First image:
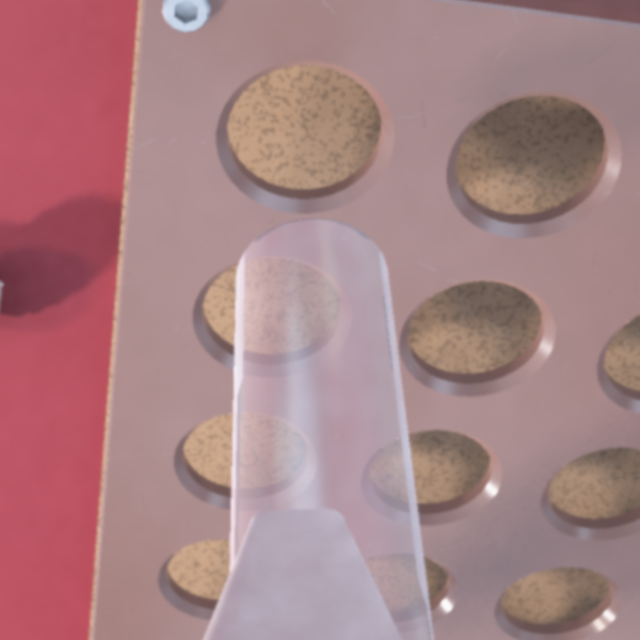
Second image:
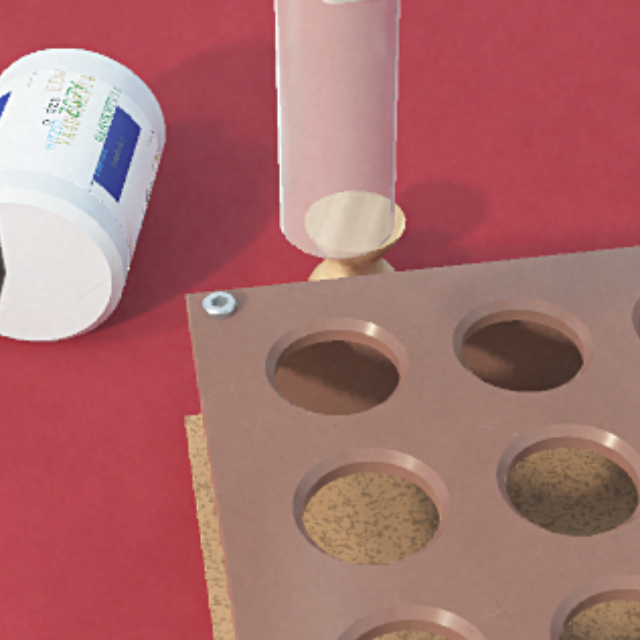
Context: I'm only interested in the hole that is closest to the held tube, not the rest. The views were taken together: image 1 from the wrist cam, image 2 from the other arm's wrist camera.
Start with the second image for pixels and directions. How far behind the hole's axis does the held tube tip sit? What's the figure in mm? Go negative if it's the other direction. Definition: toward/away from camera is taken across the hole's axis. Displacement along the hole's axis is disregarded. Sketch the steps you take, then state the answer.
The second image: tip at x=337, y=227, hole at x=337, y=364
The first image: tip at x=311, y=274, hole at x=305, y=140
Let g be the gap along the axis, d the offset away from the second image's camera, and s the offset to the right in the second image
s ≈ 0.0 mm
In the second image it looks 21.5 mm out along the axis: 0.74 g + 0.67 d = 21.5
In the first image it looks 15.7 mm out along the axis: 0.53 g - 0.79 d + 0.3 s = 15.7
Solving: g = 29.3 mm, d = -0.2 mm
Answer: -0.2
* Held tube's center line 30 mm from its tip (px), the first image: x=321, y=460
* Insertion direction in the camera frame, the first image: [-0.03, -0.65, 0.76]
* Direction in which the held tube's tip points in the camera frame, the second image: [-0.03, 0.79, 0.61]
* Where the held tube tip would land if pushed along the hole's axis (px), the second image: x=337, y=365
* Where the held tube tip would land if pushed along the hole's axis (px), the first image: x=305, y=141
